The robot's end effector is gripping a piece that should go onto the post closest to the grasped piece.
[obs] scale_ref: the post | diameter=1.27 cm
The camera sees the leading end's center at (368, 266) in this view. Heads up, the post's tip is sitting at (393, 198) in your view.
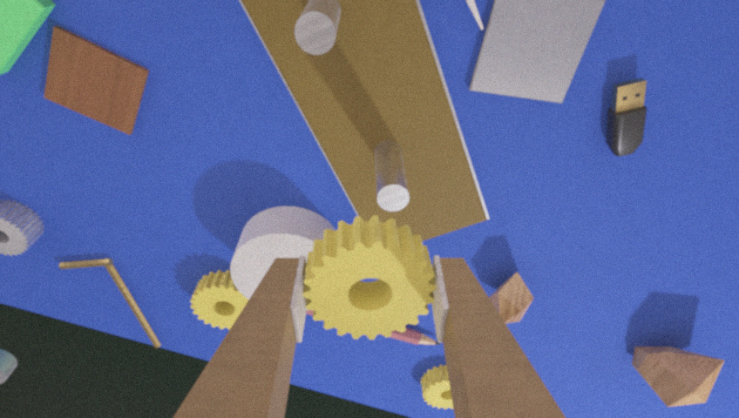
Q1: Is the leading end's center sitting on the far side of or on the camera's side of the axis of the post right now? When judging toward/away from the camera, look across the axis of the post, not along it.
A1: camera's side

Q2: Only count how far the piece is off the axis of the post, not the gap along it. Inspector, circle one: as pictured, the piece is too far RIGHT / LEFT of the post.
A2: Left

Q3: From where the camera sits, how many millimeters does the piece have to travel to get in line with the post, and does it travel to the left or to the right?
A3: 10.3 mm, to the right

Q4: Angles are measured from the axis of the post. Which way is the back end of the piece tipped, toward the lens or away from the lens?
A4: Toward the lens

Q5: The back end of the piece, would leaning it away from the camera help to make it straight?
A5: Yes

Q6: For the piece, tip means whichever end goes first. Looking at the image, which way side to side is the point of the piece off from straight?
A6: Left

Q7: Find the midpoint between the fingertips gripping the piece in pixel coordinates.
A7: (369, 272)

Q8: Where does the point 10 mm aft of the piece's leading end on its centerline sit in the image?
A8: (369, 288)

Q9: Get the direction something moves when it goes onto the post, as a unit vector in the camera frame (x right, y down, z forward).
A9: [-0.02, -0.58, 0.82]

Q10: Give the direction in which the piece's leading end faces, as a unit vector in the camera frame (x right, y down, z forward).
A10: [-0.05, -0.54, 0.84]

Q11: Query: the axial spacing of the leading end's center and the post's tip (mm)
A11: 39.8 mm

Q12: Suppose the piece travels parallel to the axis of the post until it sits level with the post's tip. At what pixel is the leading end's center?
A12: (366, 196)
